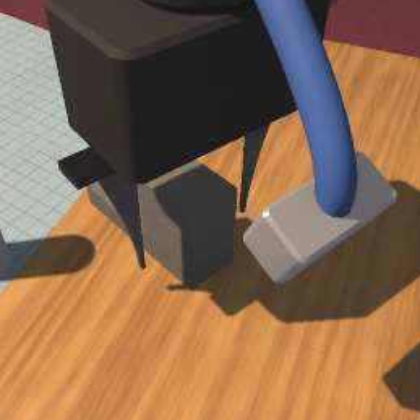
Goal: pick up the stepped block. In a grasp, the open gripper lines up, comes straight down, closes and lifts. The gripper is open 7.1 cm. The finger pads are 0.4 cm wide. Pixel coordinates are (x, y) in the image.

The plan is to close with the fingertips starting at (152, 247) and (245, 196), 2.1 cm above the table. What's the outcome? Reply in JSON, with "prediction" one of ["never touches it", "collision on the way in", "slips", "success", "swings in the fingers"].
{"prediction": "success"}
